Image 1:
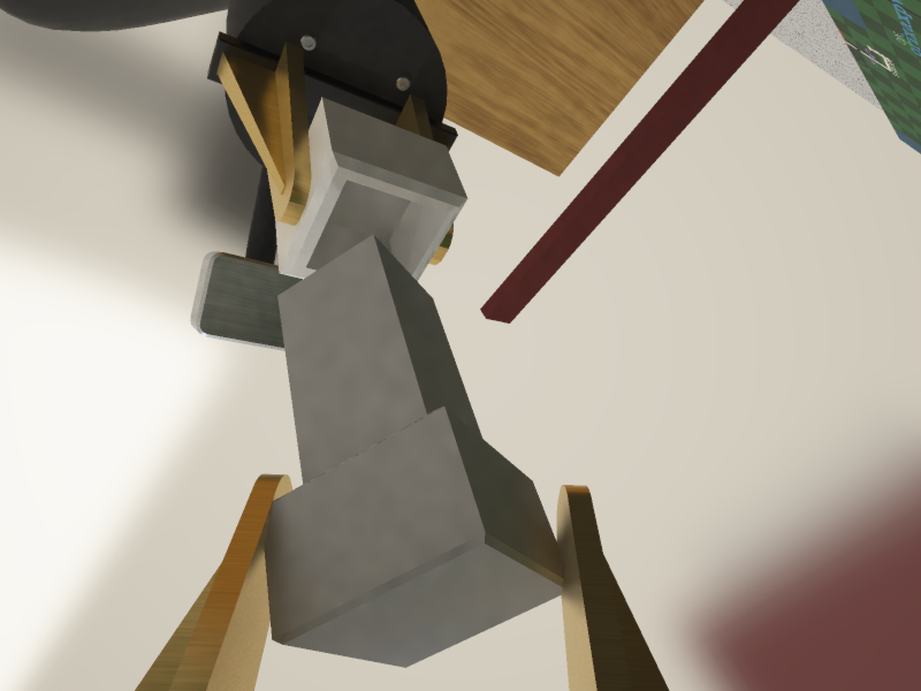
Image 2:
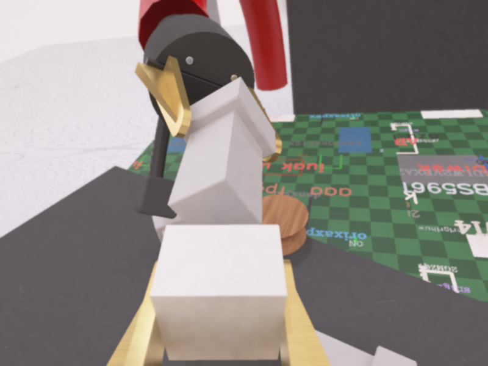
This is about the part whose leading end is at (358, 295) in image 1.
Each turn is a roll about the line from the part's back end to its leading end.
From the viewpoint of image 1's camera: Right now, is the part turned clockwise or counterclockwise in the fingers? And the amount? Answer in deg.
30 degrees counterclockwise
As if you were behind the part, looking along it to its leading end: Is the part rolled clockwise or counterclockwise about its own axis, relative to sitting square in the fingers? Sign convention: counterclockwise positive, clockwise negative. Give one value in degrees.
+30
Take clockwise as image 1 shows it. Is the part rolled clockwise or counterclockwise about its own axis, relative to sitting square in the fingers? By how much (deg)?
30 degrees counterclockwise
